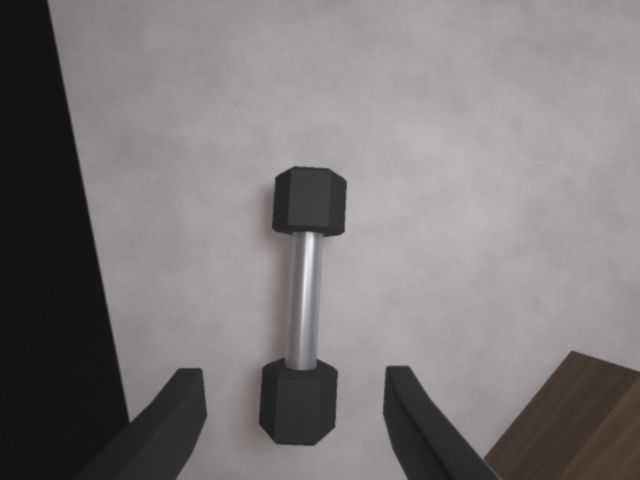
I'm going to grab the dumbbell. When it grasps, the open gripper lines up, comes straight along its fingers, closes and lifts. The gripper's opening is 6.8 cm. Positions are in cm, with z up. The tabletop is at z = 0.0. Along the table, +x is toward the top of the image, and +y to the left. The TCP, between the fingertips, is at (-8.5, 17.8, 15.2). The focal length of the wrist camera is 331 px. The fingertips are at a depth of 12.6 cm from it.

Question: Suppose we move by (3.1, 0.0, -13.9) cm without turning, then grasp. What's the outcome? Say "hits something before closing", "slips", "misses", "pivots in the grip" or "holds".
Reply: holds

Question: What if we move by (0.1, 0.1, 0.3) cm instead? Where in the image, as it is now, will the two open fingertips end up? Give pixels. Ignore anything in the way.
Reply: (199, 393) and (383, 390)

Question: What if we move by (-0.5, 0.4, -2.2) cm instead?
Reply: (212, 386) and (365, 384)
